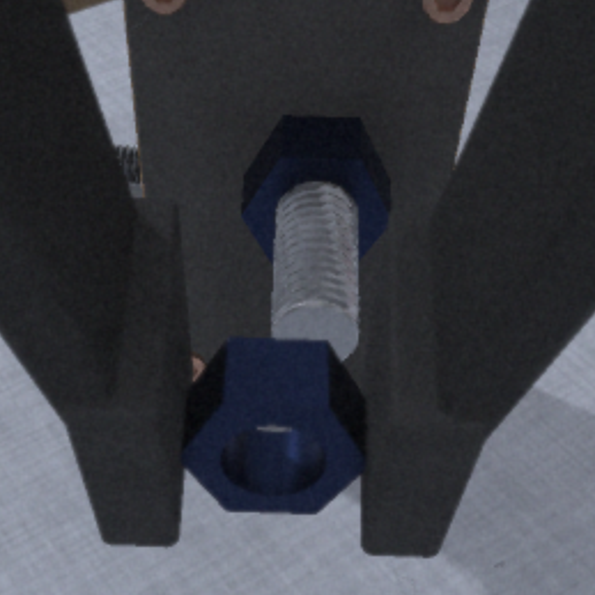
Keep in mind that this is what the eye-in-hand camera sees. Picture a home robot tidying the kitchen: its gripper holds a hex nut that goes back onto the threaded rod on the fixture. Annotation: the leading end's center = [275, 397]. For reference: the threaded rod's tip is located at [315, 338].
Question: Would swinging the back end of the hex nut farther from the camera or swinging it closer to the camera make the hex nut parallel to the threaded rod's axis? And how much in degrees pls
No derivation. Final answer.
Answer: 0 degrees
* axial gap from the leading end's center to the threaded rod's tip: 15.0 mm
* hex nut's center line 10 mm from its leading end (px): [273, 461]
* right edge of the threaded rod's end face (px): [358, 339]
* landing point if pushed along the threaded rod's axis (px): [279, 311]
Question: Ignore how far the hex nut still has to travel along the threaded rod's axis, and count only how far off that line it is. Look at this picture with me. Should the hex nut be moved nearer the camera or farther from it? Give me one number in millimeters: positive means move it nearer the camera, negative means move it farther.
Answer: -4.6 mm
